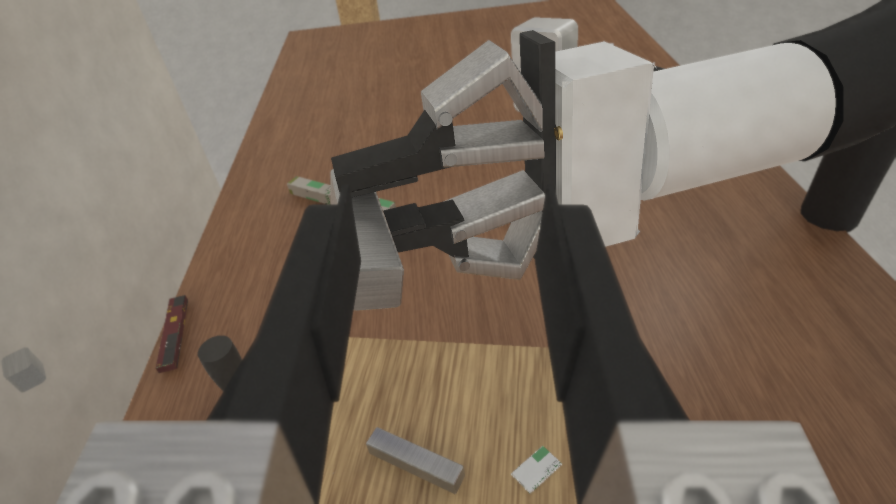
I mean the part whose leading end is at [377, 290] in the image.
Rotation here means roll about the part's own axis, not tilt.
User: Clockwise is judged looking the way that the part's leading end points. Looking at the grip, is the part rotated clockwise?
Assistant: no
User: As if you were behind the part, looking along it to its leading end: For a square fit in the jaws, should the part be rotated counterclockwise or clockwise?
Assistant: clockwise
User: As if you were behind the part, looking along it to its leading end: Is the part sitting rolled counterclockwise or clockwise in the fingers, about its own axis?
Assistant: counterclockwise
